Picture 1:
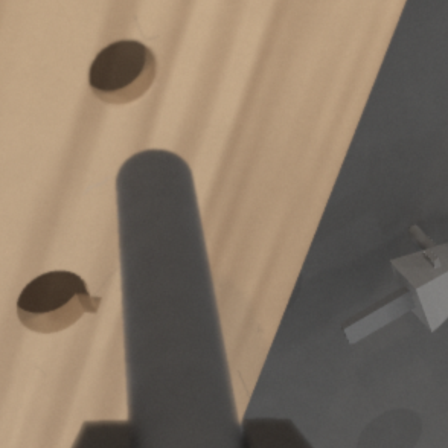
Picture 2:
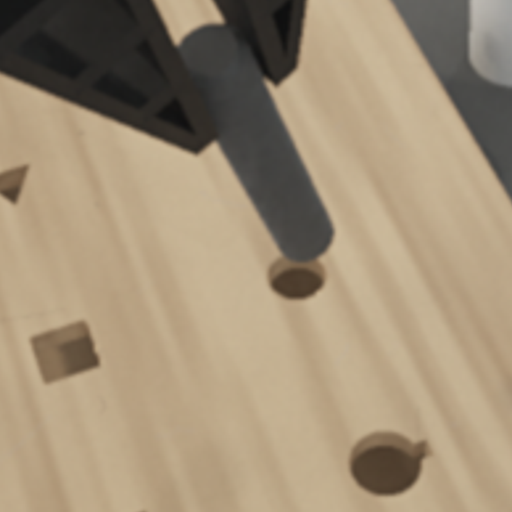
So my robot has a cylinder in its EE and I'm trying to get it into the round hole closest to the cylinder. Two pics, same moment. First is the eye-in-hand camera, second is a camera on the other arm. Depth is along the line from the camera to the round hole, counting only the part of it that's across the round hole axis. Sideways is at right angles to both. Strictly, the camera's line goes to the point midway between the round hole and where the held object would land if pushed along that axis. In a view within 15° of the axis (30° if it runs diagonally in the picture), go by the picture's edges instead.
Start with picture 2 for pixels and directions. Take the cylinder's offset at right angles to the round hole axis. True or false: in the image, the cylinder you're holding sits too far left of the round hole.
False
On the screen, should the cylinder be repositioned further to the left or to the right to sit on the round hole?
It should be repositioned further to the left.
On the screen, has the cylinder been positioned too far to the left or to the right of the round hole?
It has been positioned too far to the right.
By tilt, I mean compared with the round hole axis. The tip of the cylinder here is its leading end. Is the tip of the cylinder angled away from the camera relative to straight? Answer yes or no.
yes
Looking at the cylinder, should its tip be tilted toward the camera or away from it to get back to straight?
toward
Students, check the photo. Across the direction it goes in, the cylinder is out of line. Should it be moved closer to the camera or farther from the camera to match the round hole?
Farther
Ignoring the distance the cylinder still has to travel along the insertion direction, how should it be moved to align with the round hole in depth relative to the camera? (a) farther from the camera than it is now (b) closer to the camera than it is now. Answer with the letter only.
a
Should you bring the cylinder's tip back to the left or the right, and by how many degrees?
The left, 12.5°
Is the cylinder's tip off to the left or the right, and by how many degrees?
The right, 12.5°
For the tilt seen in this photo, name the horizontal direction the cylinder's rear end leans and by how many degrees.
Left, 12.5°
